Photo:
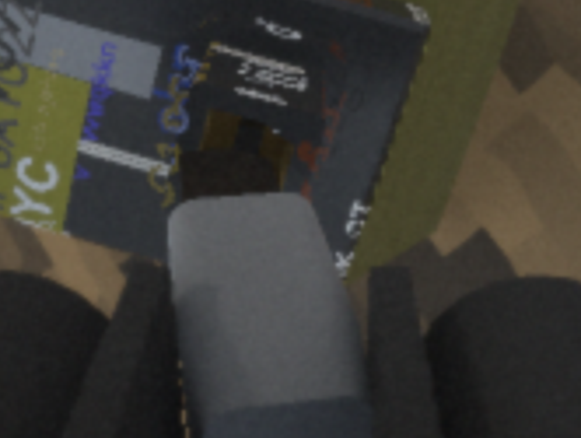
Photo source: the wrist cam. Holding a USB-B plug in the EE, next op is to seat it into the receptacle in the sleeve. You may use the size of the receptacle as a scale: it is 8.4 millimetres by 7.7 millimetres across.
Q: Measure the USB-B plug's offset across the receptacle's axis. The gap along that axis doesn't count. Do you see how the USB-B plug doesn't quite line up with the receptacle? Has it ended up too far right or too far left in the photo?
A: It's ended up too far left.

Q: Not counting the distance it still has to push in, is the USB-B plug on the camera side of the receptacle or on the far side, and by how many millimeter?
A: On the far side, 1.1 mm.

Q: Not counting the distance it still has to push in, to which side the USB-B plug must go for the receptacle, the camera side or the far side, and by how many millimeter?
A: To the camera side, 1.1 mm.

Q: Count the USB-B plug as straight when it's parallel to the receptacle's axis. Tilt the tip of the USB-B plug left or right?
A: Right

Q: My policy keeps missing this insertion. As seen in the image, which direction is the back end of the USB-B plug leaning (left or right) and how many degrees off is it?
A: Right, 12 degrees

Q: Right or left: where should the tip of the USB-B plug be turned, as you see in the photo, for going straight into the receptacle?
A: right

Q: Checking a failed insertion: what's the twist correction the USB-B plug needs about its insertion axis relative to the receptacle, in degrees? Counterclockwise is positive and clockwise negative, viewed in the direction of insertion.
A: -16°

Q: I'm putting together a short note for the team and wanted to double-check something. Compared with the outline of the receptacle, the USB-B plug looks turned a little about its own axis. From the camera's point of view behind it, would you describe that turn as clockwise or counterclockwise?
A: Counterclockwise

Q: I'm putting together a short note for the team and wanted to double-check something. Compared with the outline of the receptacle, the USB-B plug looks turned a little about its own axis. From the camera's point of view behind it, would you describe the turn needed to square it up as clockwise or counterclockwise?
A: Clockwise
